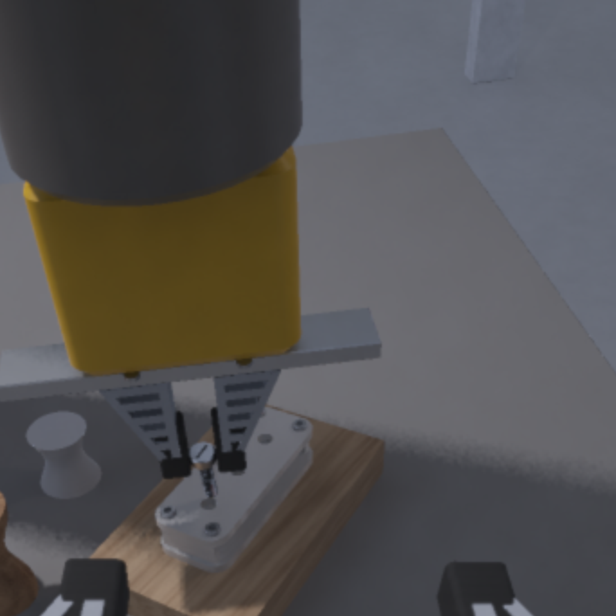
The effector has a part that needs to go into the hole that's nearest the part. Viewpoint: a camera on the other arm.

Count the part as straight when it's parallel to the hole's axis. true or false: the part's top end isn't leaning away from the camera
true
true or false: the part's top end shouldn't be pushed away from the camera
false
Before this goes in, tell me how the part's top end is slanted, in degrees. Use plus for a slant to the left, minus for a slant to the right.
+3°
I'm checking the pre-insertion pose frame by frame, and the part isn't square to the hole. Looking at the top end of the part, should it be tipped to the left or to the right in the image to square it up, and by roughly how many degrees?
To the right, about 3°
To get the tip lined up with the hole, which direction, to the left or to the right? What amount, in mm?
1.6 mm left
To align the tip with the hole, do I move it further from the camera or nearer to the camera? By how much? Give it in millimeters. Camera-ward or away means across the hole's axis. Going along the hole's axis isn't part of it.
1.8 mm nearer
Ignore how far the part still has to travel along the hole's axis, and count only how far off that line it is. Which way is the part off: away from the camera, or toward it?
away
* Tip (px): (211, 493)
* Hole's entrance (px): (209, 503)
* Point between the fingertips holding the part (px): (204, 466)
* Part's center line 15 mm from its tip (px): (205, 467)
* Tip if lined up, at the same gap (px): (208, 497)
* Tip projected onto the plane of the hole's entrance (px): (212, 499)
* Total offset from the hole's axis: 2.4 mm
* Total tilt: 9 degrees
